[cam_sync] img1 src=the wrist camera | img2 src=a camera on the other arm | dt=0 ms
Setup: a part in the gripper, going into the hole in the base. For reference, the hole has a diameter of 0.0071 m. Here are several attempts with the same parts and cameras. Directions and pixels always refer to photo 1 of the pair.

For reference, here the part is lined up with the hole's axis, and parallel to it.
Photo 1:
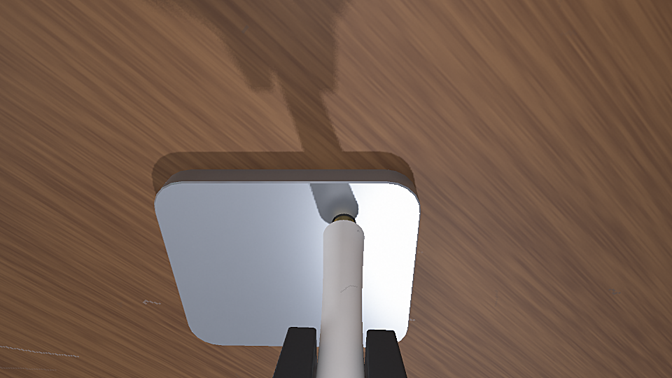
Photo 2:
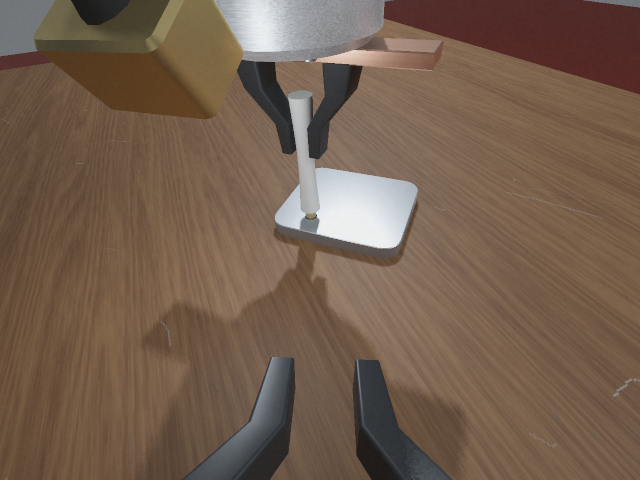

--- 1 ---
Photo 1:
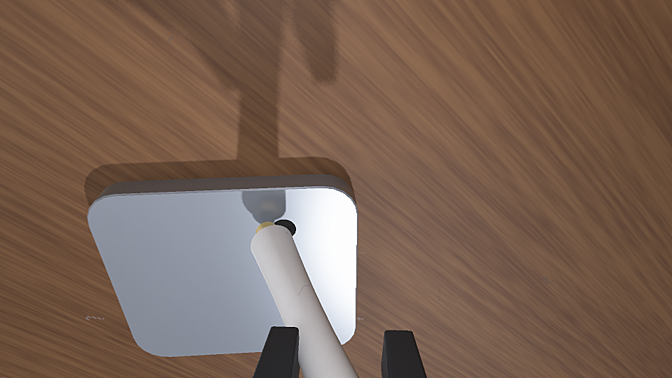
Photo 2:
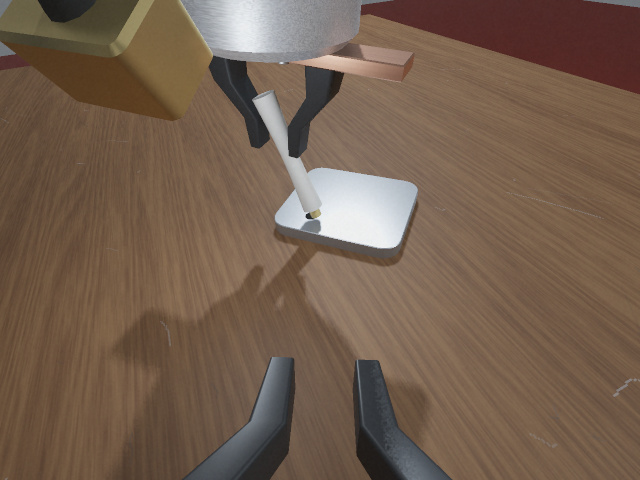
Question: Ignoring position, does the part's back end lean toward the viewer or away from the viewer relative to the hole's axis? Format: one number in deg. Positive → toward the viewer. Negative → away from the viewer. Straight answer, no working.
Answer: 4
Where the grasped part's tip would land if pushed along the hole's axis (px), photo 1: (267, 223)
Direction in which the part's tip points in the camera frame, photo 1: [-0.38, -0.47, 0.80]

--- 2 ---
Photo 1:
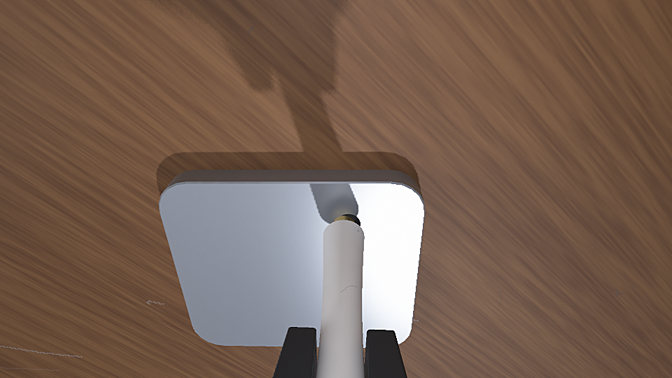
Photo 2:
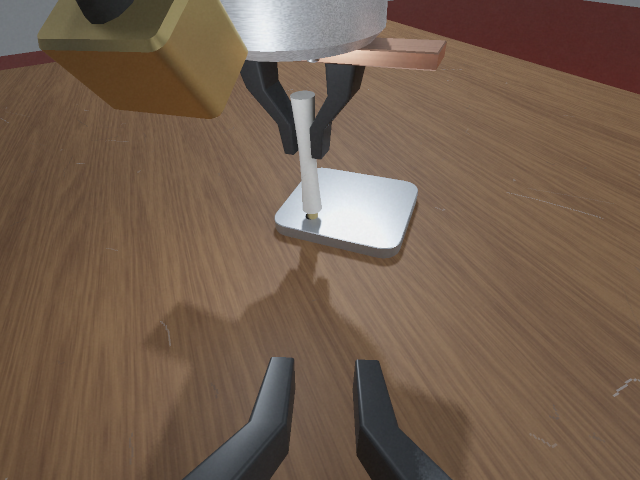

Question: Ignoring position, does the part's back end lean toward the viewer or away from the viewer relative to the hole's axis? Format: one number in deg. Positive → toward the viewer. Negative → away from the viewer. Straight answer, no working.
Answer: 0
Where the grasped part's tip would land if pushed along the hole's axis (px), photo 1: (344, 223)
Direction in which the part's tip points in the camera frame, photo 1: [0.03, -0.51, 0.86]

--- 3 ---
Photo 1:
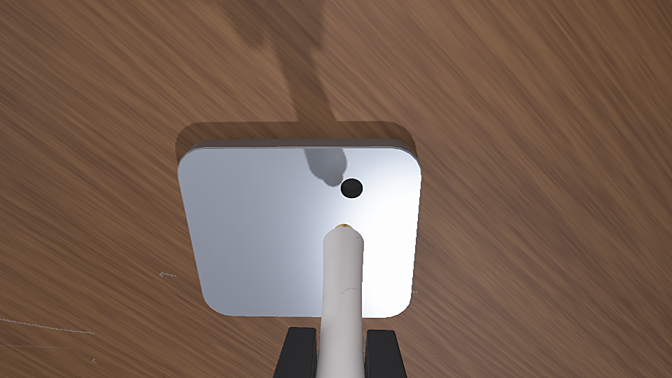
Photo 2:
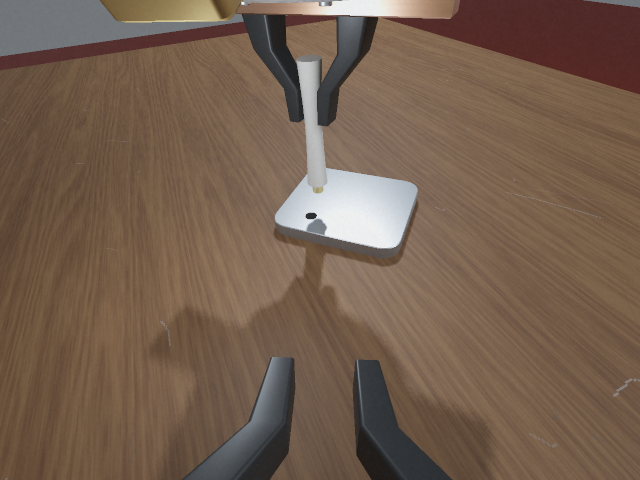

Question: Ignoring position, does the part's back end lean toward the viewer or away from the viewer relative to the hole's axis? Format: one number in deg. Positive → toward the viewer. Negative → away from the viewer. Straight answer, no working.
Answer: 0
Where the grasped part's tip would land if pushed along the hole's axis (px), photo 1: (344, 208)
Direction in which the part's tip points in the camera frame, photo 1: [0.03, -0.45, 0.89]
